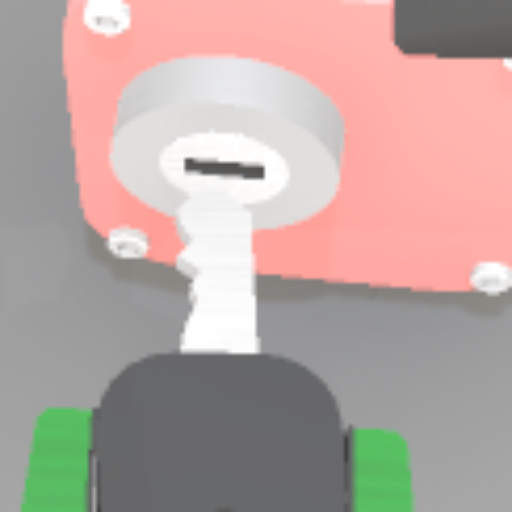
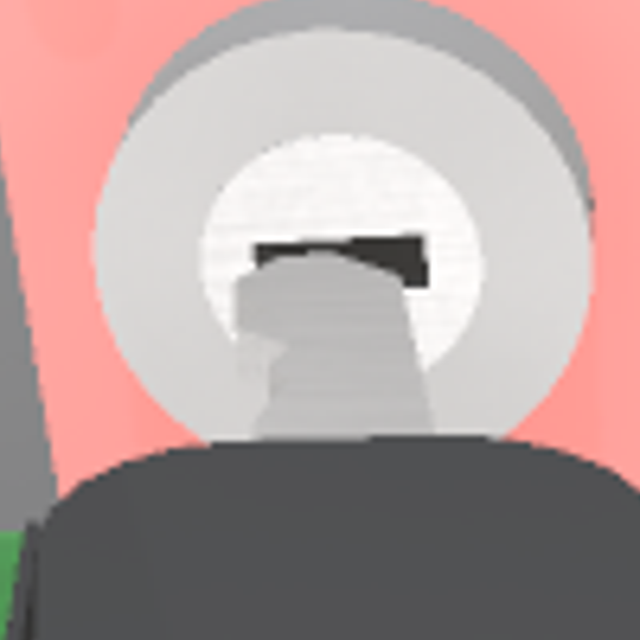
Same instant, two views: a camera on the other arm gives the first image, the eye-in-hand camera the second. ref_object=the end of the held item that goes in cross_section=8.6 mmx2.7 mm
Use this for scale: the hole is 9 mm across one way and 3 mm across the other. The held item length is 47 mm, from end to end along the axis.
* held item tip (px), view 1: (209, 195)
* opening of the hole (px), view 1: (224, 168)
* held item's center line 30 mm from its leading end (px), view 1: (219, 434)
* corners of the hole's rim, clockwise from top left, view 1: (184, 157), (264, 165), (264, 179), (185, 172)
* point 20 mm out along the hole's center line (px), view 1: (201, 321)
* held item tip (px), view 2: (309, 279)
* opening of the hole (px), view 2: (341, 265)
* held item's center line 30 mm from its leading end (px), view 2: (353, 575)
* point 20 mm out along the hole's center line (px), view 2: (303, 450)
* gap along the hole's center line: 5 mm
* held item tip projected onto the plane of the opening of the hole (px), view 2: (317, 239)
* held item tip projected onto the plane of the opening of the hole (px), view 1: (215, 160)
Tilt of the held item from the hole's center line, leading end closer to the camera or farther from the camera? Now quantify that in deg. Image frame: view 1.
farther, 1.4°
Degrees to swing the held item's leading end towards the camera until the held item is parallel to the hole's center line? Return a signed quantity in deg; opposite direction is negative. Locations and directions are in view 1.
1.4
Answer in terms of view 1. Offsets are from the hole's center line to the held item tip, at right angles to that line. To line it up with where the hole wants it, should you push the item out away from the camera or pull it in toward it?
Push out
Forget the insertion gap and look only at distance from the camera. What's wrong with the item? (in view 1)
Too close to the camera.
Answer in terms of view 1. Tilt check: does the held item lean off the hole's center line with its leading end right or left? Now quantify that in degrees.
left, 9.0°
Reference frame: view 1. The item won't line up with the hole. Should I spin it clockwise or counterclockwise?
Spin it 6.3° counterclockwise.
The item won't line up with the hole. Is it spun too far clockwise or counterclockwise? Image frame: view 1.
It's spun 6.3° too far clockwise.
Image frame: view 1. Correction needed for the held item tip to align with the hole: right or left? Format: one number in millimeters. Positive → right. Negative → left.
1
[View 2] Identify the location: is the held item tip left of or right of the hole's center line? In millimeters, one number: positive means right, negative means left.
-1
